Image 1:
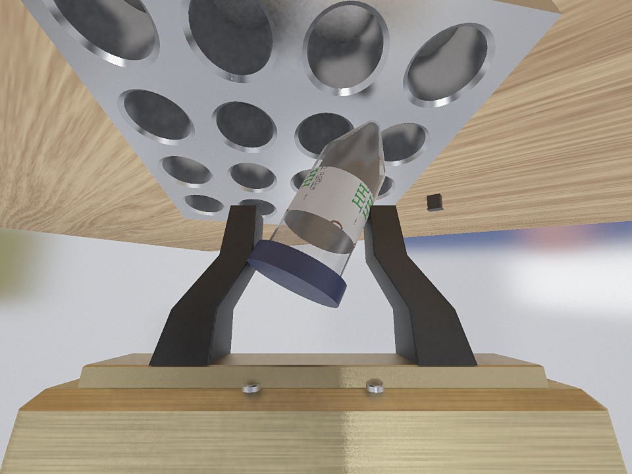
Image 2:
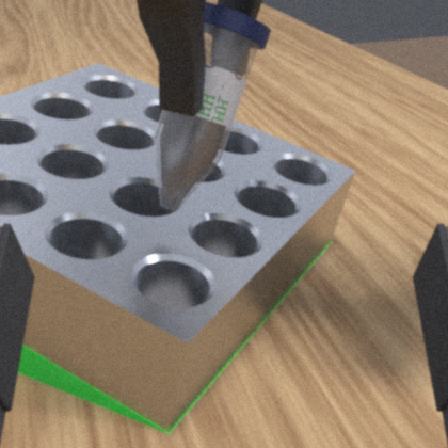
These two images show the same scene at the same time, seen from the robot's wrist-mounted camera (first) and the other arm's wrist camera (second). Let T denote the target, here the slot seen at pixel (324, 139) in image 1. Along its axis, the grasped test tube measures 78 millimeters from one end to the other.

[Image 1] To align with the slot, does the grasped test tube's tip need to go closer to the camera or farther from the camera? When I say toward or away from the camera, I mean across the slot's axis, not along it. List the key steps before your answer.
Image 1: tip at (373, 126), slot at (324, 139)
Image 2: tip at (168, 208), slot at (146, 196)
Let g be the gap along the axis, d the offset away from image 1's camera, and s the offset to the right in image 1
s ≈ 23.4 mm
In image 1 it looks -4.1 mm out along the axis: 0.71 g + 0.7 d - 0.08 s = -4.1
In image 2 it looks 9.5 mm across the axis (right is positive): -0.98 d - 0.21 s = 9.5
Solving: g = 11.4 mm, d = -14.7 mm
=> farther
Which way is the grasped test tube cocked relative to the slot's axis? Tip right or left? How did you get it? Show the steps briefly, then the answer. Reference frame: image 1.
Tip at (373, 126)
50 mm back along its center line: (326, 217)
If it were straight, that would be at (386, 228)
The difference has a component of 58.9 px left
At about 2.78 px/mm, that's 58.9 / 2.78 = 21.2 mm
Its rear end leans asin(21.2 / 50) = 25° that way, so its tip points right
=> right
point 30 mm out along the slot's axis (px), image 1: (325, 185)
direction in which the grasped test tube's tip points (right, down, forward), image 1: [0.43, -0.83, 0.36]
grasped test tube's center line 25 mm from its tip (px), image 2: (187, 149)
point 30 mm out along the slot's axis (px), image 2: (154, 135)
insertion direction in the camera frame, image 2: [-0.19, 0.78, 0.59]
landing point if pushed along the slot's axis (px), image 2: (164, 232)
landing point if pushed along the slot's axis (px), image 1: (370, 108)
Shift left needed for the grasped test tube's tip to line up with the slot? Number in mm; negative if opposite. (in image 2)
10.0
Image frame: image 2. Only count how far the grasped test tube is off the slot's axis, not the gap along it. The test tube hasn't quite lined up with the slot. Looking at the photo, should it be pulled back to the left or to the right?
It should be pulled back to the left.
